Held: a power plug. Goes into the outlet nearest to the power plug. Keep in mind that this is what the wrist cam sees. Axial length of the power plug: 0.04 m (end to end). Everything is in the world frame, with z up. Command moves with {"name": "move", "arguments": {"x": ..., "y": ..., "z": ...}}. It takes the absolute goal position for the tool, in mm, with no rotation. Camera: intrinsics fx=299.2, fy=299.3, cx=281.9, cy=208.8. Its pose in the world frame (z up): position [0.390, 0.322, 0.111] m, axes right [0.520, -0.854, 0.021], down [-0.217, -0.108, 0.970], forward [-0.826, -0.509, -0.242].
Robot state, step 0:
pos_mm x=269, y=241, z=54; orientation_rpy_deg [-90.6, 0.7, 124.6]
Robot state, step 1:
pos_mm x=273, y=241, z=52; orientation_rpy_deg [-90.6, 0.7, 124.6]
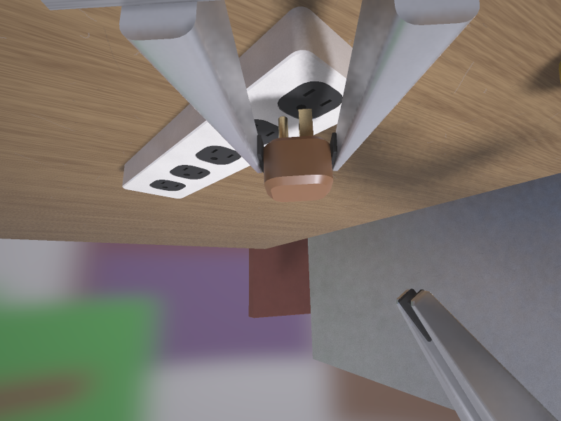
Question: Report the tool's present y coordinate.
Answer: 241 mm

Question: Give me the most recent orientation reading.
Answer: [-90.6, 0.7, 124.6]
